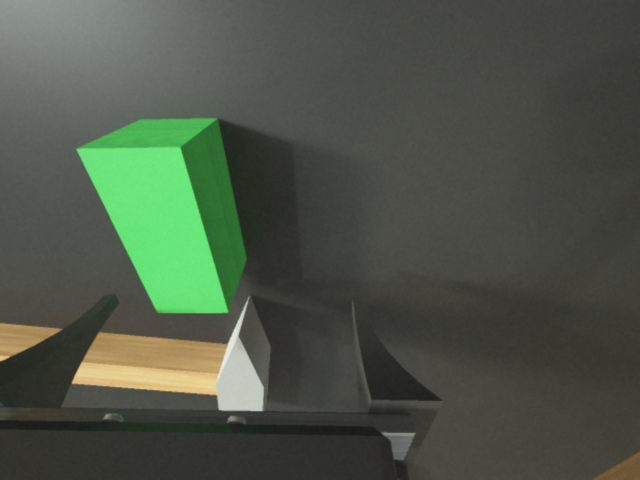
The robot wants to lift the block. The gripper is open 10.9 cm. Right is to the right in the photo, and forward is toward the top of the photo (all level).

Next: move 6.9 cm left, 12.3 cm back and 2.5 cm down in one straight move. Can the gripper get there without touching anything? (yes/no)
no

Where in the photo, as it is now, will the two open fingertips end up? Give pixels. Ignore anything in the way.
[109, 385] and [250, 387]

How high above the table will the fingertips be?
1.0 cm

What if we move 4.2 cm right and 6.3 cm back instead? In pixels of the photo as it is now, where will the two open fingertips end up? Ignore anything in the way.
[230, 374] and [416, 377]

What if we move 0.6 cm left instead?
[103, 298] and [338, 302]
